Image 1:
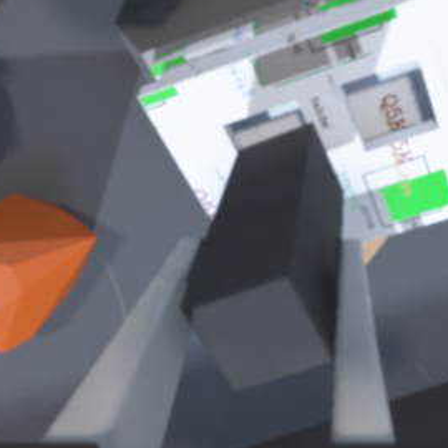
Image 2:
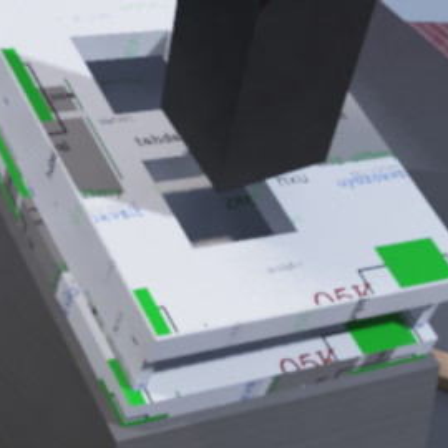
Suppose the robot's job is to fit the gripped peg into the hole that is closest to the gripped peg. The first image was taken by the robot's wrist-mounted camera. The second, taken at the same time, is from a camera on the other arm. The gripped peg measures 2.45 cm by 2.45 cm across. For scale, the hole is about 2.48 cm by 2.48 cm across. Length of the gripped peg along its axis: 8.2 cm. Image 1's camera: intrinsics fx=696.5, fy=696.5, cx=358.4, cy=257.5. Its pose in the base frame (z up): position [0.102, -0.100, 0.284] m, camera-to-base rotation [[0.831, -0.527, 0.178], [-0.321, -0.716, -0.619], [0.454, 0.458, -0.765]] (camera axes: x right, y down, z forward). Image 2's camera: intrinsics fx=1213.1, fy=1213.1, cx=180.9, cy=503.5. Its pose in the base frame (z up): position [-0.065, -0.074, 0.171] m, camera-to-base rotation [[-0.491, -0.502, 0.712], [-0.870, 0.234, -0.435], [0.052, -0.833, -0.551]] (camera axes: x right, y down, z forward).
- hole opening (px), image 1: (274, 146)
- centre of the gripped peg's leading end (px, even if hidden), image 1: (292, 169)
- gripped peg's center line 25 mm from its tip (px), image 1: (284, 207)
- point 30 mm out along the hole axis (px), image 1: (270, 201)
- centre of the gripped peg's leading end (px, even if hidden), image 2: (242, 138)
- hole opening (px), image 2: (220, 196)
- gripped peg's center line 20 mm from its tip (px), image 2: (260, 57)
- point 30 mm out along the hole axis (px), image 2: (266, 74)
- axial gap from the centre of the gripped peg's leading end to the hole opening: 10.5 mm
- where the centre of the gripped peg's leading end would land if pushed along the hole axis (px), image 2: (226, 178)
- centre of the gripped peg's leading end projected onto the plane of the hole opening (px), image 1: (293, 151)
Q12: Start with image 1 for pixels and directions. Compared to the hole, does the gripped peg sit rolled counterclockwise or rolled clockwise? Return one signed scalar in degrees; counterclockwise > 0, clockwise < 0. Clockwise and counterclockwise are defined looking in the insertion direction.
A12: 3
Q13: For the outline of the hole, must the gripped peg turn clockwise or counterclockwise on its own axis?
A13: clockwise
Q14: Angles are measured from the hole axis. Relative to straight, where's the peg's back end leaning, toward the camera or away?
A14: It's leaning toward the camera.
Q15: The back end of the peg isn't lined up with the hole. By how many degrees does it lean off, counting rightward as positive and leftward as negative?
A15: -4°
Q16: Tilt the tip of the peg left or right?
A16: Left
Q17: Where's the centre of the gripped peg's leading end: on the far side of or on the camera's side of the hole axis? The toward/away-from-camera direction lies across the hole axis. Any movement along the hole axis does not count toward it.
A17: far side
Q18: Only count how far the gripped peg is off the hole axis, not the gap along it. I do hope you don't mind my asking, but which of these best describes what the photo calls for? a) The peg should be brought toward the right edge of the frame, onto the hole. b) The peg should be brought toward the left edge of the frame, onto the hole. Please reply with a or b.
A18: b
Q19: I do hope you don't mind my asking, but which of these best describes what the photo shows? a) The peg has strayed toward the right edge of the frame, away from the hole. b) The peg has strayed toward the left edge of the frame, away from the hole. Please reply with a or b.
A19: a
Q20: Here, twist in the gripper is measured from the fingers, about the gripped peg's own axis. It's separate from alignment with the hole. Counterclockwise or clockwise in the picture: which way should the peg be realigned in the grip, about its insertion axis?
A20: clockwise
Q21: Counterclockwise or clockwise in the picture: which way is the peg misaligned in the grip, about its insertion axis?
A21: counterclockwise
